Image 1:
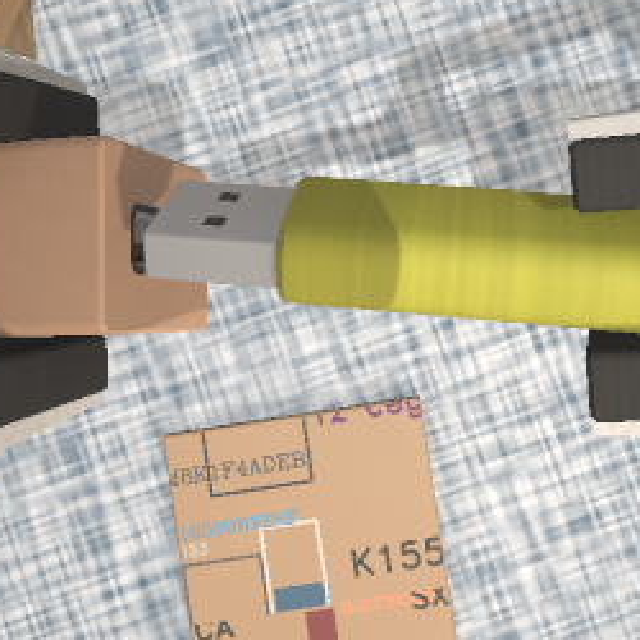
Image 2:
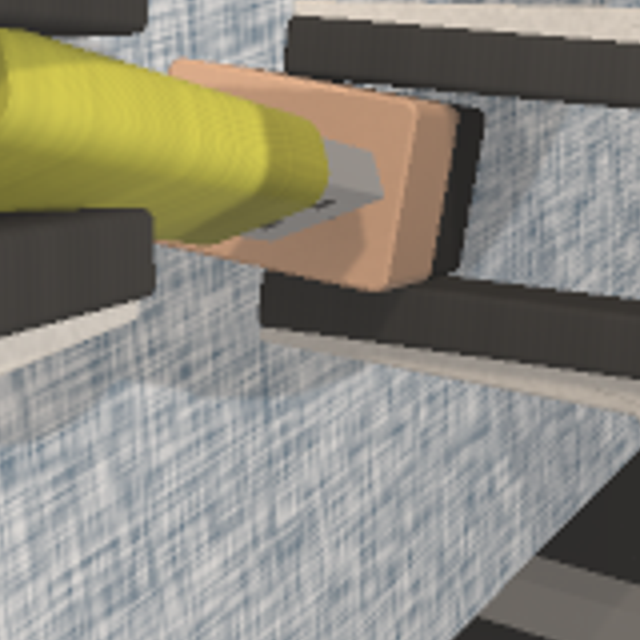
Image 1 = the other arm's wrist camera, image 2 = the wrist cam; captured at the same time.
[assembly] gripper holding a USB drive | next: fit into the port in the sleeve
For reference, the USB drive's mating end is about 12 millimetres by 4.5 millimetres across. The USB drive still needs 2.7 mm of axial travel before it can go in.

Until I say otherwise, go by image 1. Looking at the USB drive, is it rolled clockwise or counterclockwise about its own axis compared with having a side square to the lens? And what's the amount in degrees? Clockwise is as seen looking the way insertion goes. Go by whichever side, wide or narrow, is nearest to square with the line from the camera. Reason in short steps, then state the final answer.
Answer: Across its tip, its midline runs from [161, 204] to [164, 248]
Square to the camera, that would run from [164, 201] to [160, 250]
So it's rolled about 27° counterclockwise
So: Counterclockwise, 27°
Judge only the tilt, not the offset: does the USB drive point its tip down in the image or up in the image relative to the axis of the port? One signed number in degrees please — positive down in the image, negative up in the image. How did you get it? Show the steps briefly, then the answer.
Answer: Tip at [162, 226]
30 mm back along its center line: [491, 252]
If it were straight, that would be at [490, 212]
The difference has a component of 39.9 px down in the image
At about 11.52 px/mm, that's 39.9 / 11.52 = 3.5 mm
Its rear end leans asin(3.5 / 30) = 7° that way, so its tip points up in the image
So: -7
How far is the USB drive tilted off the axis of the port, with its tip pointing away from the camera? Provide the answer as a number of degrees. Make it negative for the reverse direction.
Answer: -7
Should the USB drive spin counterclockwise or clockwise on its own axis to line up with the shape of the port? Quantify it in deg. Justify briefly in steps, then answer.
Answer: Across its tip, its midline runs from [161, 204] to [164, 248]
Matched to the port, that would run from [165, 202] to [160, 250]
So it's rolled about 30° counterclockwise
So: Clockwise, 30°
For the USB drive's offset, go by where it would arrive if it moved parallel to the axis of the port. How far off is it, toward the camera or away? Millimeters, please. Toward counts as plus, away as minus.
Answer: +5.9 mm
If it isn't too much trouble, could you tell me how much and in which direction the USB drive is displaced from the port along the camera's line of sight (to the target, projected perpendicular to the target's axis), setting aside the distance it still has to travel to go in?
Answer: 5.9 mm toward the camera
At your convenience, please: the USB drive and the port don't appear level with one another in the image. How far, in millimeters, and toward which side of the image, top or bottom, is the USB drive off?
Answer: Toward the top, 1.6 mm
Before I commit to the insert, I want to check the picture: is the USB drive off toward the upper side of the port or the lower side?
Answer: It's off toward the upper side in the picture.
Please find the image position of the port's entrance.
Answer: [162, 242]
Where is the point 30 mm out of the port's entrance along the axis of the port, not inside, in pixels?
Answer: [467, 231]
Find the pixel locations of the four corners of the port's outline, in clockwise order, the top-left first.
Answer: [134, 210], [186, 222], [186, 271], [134, 265]
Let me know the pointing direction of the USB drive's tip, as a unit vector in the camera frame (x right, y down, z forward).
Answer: [-0.99, -0.08, 0.12]
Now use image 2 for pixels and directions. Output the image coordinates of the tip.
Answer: [321, 197]
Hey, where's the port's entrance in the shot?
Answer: [273, 172]
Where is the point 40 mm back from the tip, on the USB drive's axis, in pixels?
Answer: [36, 134]
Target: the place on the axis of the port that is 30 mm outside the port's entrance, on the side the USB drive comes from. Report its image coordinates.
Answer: [110, 176]
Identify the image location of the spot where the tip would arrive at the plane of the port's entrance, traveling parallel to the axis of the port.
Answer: [332, 196]
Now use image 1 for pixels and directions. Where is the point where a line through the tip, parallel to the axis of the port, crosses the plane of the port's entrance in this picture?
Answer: [135, 227]
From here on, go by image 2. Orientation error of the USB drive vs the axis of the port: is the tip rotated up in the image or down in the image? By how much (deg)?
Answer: Down, 8°
